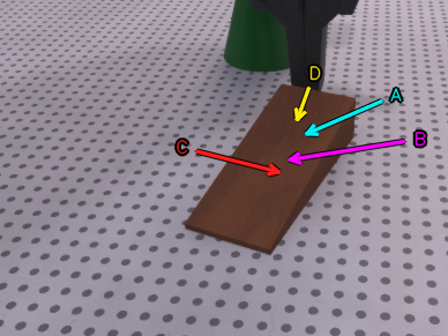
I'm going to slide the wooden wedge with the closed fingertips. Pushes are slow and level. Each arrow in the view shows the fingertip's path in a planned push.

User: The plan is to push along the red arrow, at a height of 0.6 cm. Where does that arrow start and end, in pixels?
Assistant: From [197, 151] to [278, 171]

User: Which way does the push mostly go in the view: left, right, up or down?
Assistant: right

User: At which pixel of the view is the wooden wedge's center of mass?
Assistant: [288, 151]

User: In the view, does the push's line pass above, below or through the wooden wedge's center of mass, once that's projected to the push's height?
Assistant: Below it

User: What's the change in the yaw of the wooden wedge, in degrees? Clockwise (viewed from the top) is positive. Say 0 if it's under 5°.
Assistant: -30
